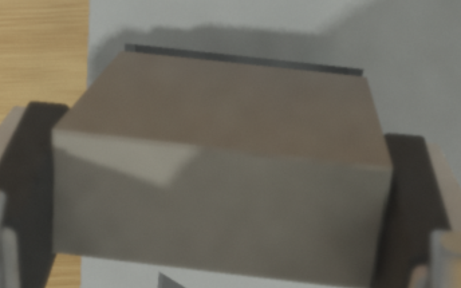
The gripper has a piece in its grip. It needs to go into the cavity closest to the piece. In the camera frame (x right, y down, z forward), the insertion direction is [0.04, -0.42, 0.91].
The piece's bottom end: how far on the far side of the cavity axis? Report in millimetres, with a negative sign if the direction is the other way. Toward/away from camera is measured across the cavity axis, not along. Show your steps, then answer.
Leading end at (238, 110), cavity at (239, 102)
Gap along the axis ≈ 8.6 mm
Pushed straight in, it lands at (239, 94)
Its miss has a component of 7.3 px closer to the camera
Scale that way ≈ 4.24 px/mm
Offset = 7.3 / 4.24 = 1.7 mm
Final answer: -1.7

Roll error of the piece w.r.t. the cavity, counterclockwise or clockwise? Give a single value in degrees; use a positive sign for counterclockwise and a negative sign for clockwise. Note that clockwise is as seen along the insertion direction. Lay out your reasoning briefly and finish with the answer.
Across its leading end, its midline runs from (121, 98) to (356, 123)
Matched to the cavity, that would run from (122, 95) to (356, 126)
So it's rolled about 1° counterclockwise
Final answer: 1

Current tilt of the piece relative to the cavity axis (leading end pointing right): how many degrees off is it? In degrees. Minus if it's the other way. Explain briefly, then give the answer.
Leading end at (238, 110)
50 mm back along its center line: (214, 211)
If it were straight, that would be at (230, 242)
The difference has a component of 17.3 px left
At about 6.61 px/mm, that's 17.3 / 6.61 = 2.6 mm
Its back end leans asin(2.6 / 50) = 3° that way, so its leading end points right
Final answer: 3

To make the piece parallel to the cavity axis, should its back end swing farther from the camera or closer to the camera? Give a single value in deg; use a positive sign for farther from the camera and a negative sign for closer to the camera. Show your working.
If it were straight, the piece would be seen about 24° from end-on
It's seen about 18° from end-on
Its back end leans 24 - 18 = 6° closer to the camera, so its leading end points farther from the camera
Final answer: 6
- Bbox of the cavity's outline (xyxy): [120, 43, 363, 158]
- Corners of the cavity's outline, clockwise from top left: (124, 43), (363, 69), (347, 158), (120, 133)
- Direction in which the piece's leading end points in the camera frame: [0.09, -0.32, 0.94]
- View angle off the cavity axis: 23 degrees
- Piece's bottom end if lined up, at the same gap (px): (238, 118)
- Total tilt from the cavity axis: 7 degrees
